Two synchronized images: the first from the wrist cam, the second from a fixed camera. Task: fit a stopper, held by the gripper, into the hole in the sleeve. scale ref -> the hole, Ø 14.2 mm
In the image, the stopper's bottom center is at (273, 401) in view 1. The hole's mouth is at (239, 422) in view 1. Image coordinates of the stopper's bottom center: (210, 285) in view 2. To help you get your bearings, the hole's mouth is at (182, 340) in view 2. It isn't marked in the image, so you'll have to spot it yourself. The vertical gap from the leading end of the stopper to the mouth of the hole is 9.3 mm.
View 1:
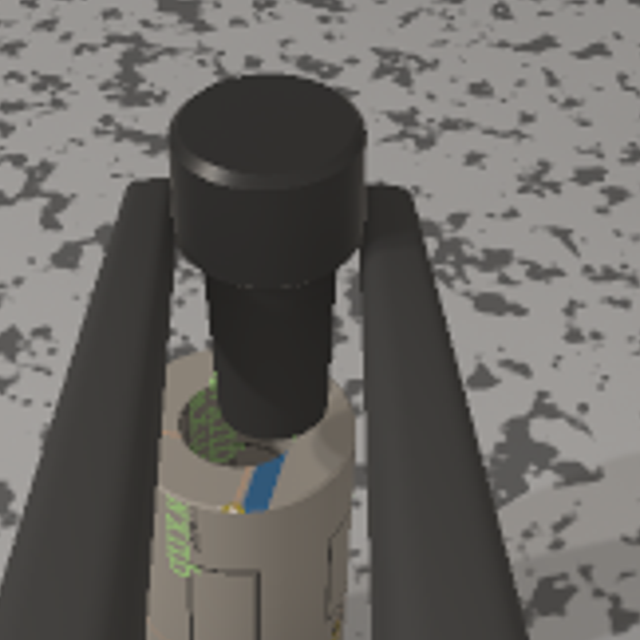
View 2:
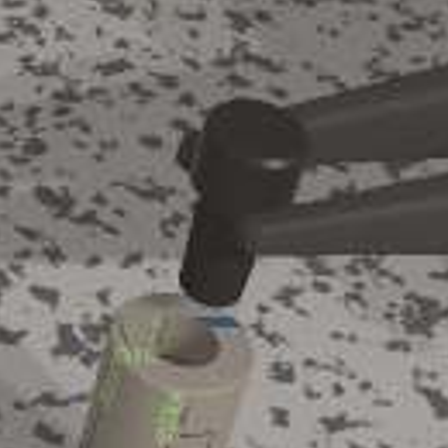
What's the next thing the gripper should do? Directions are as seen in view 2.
Move the stopper 2.1 mm left and 6.6 mm closer to the camera. Then push it straight in.
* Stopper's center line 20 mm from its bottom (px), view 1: (269, 260)
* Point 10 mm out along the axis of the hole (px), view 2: (193, 300)
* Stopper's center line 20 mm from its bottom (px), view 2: (236, 203)
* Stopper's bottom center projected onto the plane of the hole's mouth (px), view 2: (199, 321)
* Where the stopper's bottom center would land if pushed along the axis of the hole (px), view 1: (272, 459)
